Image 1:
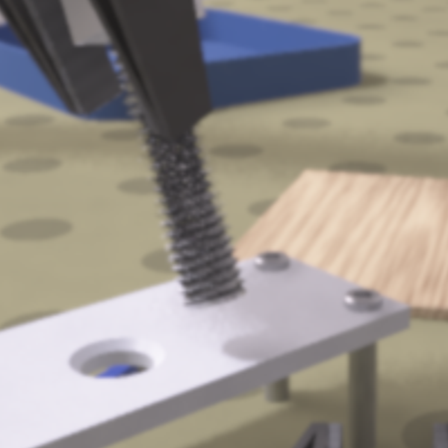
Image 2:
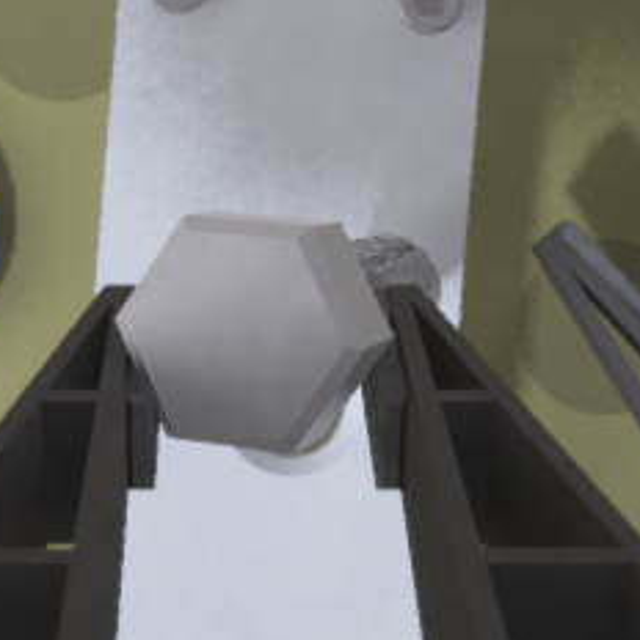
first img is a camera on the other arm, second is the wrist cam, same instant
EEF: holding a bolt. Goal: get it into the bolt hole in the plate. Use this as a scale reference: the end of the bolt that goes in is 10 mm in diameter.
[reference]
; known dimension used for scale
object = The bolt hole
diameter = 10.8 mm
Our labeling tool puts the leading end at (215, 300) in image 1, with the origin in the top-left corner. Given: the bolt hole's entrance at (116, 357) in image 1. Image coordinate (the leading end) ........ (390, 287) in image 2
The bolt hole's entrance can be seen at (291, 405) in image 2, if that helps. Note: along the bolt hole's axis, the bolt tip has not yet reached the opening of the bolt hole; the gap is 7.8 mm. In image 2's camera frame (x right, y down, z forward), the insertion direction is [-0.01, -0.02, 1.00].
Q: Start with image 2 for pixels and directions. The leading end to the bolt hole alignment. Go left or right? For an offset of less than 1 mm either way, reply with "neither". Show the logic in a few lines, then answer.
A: Leading end at (390, 287), bolt hole at (291, 405)
Gap along the axis ≈ 7.8 mm
Pushed straight in, it lands at (382, 282)
Its miss has a component of 91.3 px right
Scale that way ≈ 10.4 px/mm
Offset = 91.3 / 10.4 = 8.8 mm
Final answer: left
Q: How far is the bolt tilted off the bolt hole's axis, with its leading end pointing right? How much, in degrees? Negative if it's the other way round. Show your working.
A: Leading end at (390, 287)
30 mm back along its center line: (302, 314)
If it were straight, that would be at (428, 314)
The difference has a component of 124.4 px left
At about 13.15 px/mm, that's 124.4 / 13.15 = 9.5 mm
Its back end leans asin(9.5 / 30) = 18° that way, so its leading end points right
Final answer: 18
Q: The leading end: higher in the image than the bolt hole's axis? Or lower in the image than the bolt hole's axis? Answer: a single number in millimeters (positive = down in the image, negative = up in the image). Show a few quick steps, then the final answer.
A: Leading end at (390, 287), bolt hole at (291, 405)
Gap along the axis ≈ 7.8 mm
Pushed straight in, it lands at (382, 282)
Its miss has a component of 123.5 px up in the image
Scale that way ≈ 10.34 px/mm
Offset = 123.5 / 10.34 = 11.9 mm
Final answer: -11.9
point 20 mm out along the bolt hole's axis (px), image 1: (101, 225)
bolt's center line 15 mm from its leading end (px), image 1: (187, 198)
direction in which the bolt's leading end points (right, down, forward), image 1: [0.23, 0.94, 0.25]
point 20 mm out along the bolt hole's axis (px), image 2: (301, 436)
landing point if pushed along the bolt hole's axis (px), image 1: (219, 349)
